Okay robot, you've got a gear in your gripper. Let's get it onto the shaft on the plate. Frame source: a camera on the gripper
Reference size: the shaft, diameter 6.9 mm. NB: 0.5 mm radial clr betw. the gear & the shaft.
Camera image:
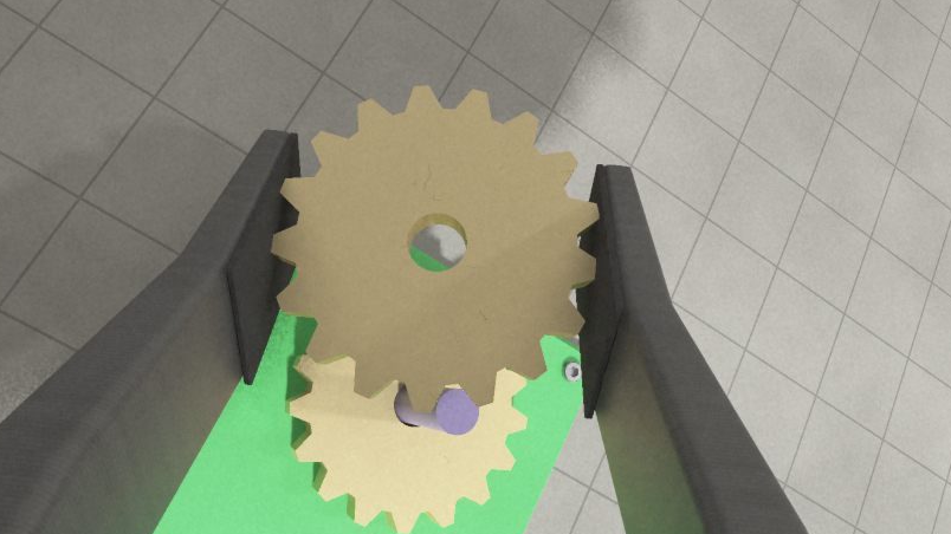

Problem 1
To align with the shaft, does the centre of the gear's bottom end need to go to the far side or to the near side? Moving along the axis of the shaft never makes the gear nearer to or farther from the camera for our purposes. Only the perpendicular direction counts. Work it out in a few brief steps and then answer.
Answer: Leading end at [438, 251], shaft at [457, 411]
Gap along the axis ≈ 8.7 mm
Pushed straight on, it lands at [421, 259]
Its miss has a component of 17.6 px to the near side
Scale that way ≈ 6.32 px/mm
Offset = 17.6 / 6.32 = 2.8 mm
Answer: Far side
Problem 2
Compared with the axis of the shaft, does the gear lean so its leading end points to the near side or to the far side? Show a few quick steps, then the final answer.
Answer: Leading end at [438, 251]
10 mm back along its center line: [436, 238]
If it were straight, that would be at [461, 240]
The difference has a component of 22.7 px to the near side
At about 7.33 px/mm, that's 22.7 / 7.33 = 3.1 mm
Its back end leans asin(3.1 / 10) = 18° that way, so its leading end points to the far side
Answer: Far side
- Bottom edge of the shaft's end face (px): [460, 434]
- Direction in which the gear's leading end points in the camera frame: [-0.03, 0.19, 0.98]
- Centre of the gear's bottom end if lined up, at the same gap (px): [477, 415]
